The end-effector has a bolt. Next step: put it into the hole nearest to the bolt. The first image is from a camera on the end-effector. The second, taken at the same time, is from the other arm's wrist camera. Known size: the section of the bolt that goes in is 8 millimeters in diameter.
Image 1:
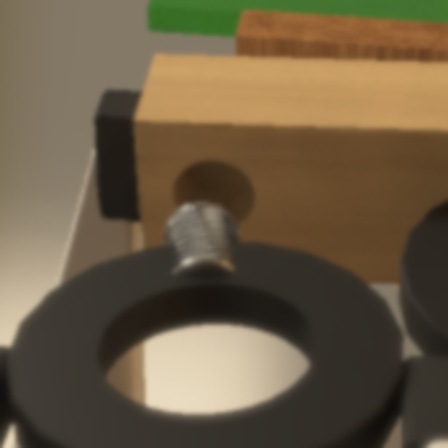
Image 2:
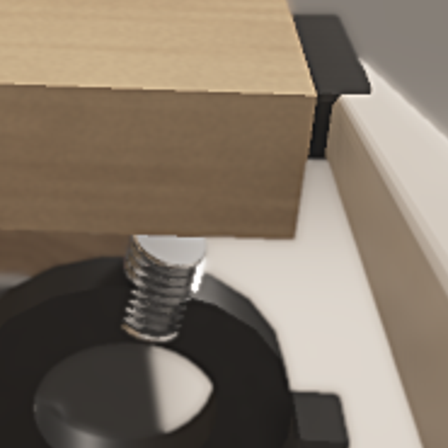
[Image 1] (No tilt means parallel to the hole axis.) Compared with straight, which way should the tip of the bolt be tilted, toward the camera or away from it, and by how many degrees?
Toward the camera, 4°
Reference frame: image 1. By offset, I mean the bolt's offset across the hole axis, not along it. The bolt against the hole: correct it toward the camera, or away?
away
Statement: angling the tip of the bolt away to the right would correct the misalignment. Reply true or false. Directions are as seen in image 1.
true
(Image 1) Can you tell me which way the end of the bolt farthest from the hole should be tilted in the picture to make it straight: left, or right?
Left
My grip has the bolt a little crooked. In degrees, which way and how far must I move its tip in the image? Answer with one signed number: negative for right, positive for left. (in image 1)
-8°
